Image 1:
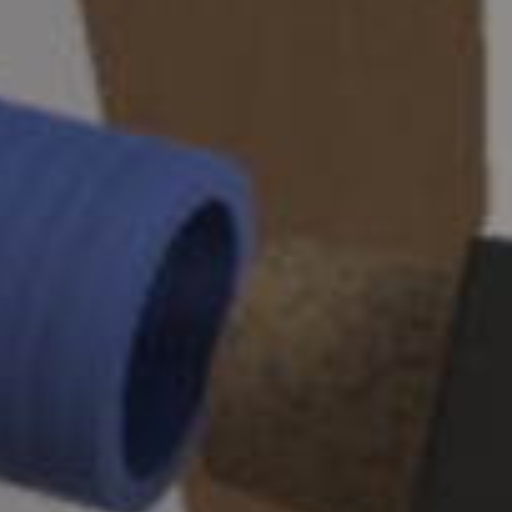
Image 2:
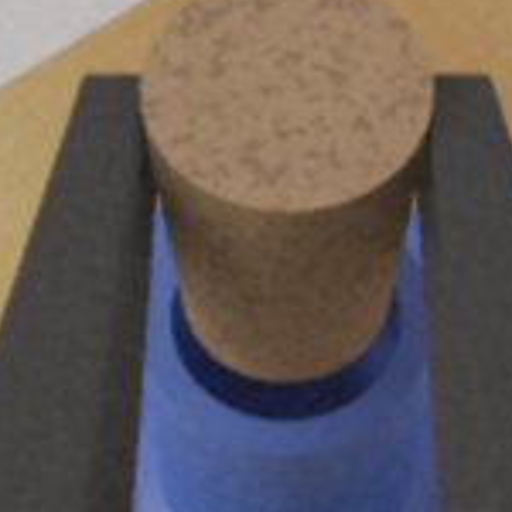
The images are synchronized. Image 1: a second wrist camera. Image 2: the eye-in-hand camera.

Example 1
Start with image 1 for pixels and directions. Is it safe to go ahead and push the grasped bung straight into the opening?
Yes. It's lined up and straight, so slide it straight in.
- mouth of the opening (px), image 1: (182, 339)
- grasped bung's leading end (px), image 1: (251, 359)
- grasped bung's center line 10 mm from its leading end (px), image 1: (392, 399)
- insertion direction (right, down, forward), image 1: [-0.96, -0.26, 0.14]
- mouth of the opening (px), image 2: (285, 314)
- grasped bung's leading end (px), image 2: (286, 286)
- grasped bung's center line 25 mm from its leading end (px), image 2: (286, 116)
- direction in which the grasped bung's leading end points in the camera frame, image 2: [0.00, 0.60, 0.80]
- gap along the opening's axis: 5.0 mm
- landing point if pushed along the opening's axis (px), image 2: (286, 314)
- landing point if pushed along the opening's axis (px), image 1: (181, 339)

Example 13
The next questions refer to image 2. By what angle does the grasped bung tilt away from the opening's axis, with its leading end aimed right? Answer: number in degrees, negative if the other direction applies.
0
